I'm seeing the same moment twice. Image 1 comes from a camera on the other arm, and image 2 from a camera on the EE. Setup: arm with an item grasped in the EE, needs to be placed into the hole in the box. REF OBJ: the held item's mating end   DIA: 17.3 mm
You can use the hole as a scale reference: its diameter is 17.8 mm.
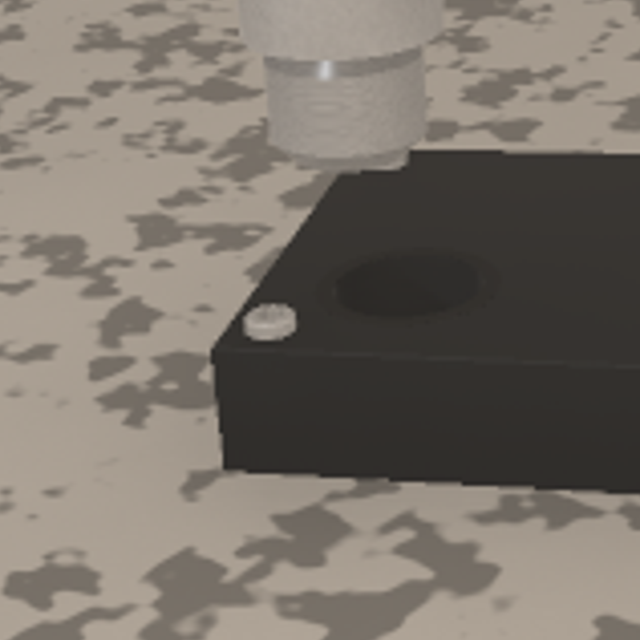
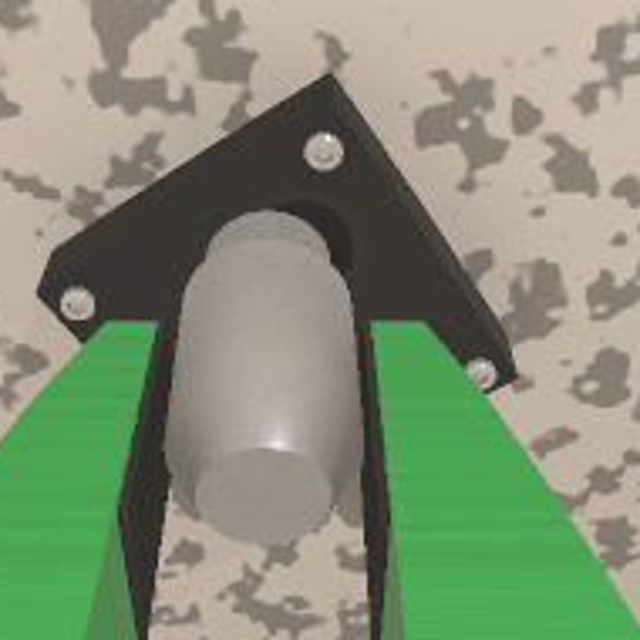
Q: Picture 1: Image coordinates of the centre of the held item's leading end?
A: (350, 153)

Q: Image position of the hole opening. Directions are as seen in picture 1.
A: (408, 285)

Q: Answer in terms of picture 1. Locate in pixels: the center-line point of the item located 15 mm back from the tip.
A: (341, 21)

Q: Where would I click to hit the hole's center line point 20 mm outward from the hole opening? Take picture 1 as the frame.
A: (395, 125)

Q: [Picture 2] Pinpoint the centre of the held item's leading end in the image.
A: (268, 255)

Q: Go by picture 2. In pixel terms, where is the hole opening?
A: (300, 249)

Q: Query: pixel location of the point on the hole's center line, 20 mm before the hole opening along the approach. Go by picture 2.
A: (300, 315)

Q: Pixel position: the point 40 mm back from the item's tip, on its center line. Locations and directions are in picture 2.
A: (264, 447)

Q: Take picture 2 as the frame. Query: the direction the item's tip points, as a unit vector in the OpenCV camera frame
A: [-0.02, -0.61, 0.79]

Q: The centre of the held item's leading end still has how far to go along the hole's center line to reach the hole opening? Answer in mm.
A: 21.0 mm

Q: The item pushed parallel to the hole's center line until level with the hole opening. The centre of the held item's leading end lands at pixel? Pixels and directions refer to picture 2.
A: (271, 190)

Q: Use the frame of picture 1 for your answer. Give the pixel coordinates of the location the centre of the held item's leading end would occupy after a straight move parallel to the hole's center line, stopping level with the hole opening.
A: (366, 326)

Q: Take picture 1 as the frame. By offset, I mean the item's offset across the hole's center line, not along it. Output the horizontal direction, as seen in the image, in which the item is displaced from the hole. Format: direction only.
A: left

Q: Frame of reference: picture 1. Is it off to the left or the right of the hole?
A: left

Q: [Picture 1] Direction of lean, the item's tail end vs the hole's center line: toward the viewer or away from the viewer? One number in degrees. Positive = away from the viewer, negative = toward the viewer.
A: 2

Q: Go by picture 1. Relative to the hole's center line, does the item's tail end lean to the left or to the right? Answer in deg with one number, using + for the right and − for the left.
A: 1

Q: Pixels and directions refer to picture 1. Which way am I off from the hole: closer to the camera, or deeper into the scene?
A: Closer to the camera.
